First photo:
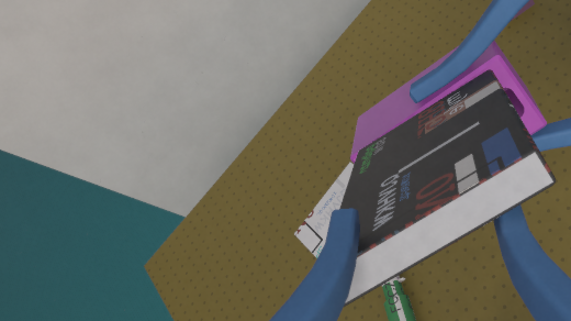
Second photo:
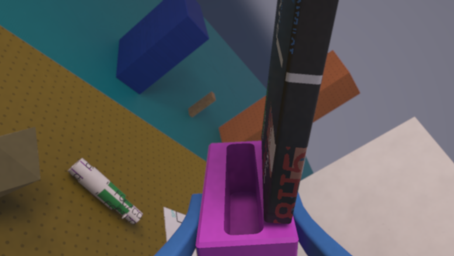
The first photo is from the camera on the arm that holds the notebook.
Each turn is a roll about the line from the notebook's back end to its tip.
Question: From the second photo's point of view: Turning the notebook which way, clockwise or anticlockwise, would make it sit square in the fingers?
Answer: clockwise
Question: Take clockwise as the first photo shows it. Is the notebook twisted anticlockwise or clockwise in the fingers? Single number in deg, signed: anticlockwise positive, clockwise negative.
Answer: +30
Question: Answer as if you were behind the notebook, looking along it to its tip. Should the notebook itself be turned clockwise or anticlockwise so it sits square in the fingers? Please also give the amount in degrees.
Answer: clockwise, 30°
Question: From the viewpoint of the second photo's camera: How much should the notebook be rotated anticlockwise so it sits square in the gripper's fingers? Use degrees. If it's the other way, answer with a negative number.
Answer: -30
